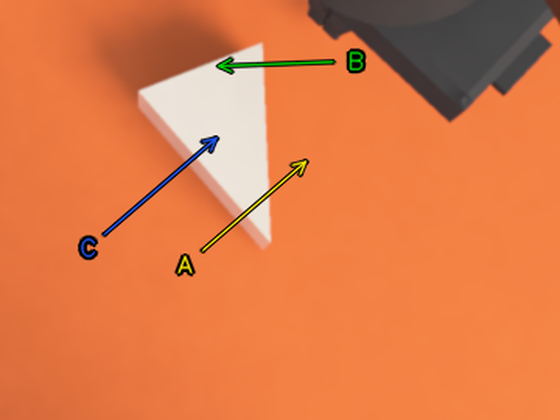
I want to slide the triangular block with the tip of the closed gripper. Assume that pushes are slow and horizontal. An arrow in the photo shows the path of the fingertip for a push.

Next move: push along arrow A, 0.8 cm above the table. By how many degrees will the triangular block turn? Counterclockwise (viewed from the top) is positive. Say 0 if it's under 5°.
55
